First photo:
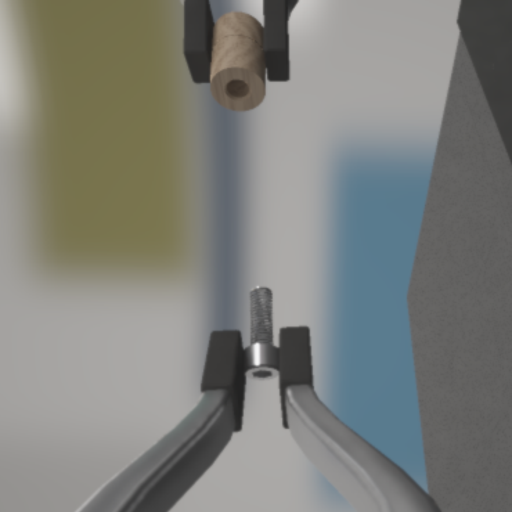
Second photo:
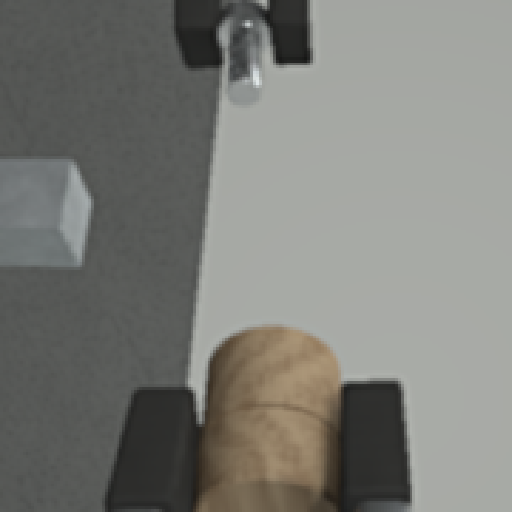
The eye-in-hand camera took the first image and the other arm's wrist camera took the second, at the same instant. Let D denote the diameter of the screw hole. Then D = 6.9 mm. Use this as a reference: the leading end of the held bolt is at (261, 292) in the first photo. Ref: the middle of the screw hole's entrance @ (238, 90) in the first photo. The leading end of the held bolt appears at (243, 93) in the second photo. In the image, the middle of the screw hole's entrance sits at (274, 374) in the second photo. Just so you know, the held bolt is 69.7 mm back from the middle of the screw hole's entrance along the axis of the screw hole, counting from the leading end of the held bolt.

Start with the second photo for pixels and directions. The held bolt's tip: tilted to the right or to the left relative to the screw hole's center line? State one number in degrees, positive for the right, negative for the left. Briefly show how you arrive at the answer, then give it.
Tip at (243, 93)
20 mm back along its center line: (244, 28)
If it were straight, that would be at (248, 36)
The difference has a component of 4.1 px to the left
At about 5.49 px/mm, that's 4.1 / 5.49 = 0.7 mm
Its tail end leans asin(0.7 / 20) = 2° that way, so its tip points to the right
Answer: 2
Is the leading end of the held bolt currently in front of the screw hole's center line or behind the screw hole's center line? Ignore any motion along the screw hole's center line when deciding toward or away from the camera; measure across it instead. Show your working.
The second photo: tip at (243, 93), screw hole at (274, 374)
The first photo: tip at (261, 292), screw hole at (238, 90)
Let g be the gap along the axis, d the offset away from the second photo's camera, and s the offset to the right in the second photo
s ≈ -7.3 mm
In the second photo it looks 48.3 mm out along the axis: 0.71 g - 0.71 d - 0.03 s = 48.3
In the first photo it looks 47.6 mm out along the axis: 0.69 g + 0.69 d + 0.22 s = 47.6
Solving: g = 69.5 mm, d = 1.8 mm
Answer: behind
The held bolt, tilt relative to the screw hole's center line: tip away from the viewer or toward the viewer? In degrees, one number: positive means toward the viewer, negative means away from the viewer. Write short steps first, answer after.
Tip at (243, 93)
20 mm back along its center line: (244, 28)
If it were straight, that would be at (248, 36)
The difference has a component of 7.6 px toward the viewer
At about 5.03 px/mm, that's 7.6 / 5.03 = 1.5 mm
Its tail end leans asin(1.5 / 20) = 4° that way, so its tip points away from the viewer
Answer: -4
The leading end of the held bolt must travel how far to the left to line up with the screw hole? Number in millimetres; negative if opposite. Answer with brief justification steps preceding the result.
Tip at (243, 93), screw hole at (274, 374)
Gap along the axis ≈ 69.7 mm
Pushed straight in, it lands at (216, 380)
Its miss has a component of 57.2 px to the left
Scale that way ≈ 7.87 px/mm
Offset = 57.2 / 7.87 = 7.3 mm
Answer: -7.3
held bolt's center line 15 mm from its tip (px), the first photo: (261, 343)
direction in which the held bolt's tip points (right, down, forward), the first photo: [-0.06, -0.89, 0.45]
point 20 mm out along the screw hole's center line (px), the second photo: (278, 274)
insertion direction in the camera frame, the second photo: [0.05, 0.72, -0.69]
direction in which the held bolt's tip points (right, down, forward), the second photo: [0.07, 0.77, -0.63]
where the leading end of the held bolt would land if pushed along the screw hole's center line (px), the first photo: (262, 91)
